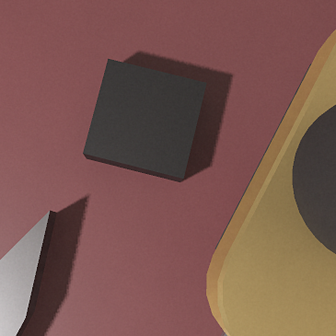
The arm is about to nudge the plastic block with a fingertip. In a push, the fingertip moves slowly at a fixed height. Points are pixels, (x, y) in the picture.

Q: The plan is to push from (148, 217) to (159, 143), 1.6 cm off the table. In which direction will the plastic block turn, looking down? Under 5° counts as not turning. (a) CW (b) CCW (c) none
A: b

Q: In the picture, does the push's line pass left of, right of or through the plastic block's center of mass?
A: Right of it

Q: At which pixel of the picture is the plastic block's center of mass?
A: (145, 121)
